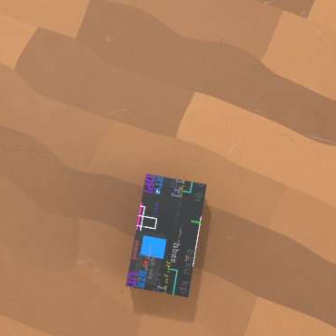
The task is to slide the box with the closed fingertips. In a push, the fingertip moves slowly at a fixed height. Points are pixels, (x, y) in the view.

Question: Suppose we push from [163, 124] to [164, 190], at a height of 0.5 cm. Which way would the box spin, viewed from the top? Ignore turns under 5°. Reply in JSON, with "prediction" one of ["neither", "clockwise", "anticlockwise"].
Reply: {"prediction": "neither"}
